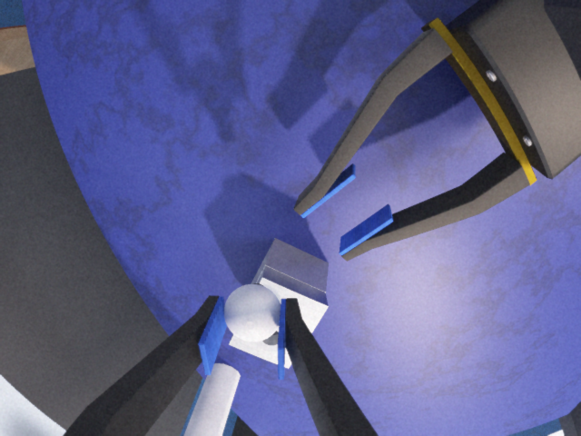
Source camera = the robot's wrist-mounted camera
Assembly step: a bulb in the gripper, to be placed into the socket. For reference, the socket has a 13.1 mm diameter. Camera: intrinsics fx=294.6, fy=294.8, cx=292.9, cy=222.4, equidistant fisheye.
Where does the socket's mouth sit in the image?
(271, 337)
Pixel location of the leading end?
(257, 292)
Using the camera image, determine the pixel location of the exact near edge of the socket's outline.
(272, 329)
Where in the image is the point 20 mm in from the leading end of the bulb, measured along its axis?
(254, 306)
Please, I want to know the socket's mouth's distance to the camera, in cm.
19.1 cm
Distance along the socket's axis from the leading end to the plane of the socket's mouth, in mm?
7.5 mm
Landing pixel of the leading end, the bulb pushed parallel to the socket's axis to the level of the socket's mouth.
(258, 287)
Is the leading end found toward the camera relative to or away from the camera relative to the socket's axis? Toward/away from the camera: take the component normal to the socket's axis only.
toward
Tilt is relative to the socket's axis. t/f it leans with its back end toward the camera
true
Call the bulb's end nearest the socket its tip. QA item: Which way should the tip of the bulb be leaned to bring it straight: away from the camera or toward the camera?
The tip should be leaned 7° toward the camera.
